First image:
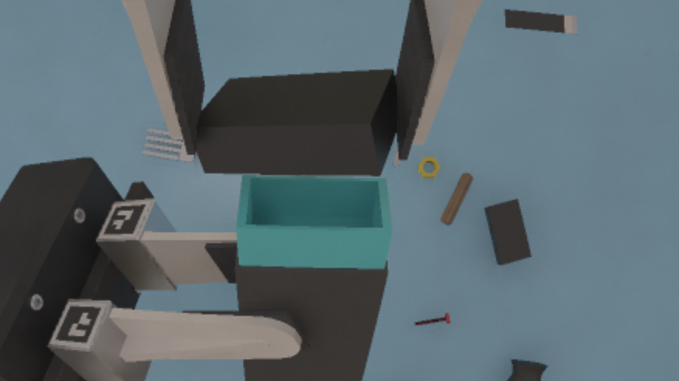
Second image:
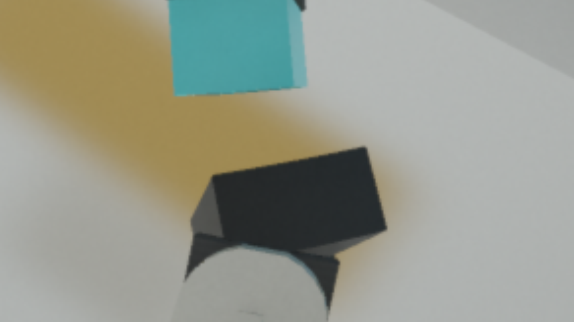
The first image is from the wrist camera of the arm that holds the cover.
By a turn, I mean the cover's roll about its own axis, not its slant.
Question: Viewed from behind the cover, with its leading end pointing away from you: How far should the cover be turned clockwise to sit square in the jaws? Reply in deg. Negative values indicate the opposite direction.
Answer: -19.0
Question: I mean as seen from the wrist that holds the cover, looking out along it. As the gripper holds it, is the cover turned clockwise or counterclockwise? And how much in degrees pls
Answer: 19.0° clockwise
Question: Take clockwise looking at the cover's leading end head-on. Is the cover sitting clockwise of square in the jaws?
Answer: no
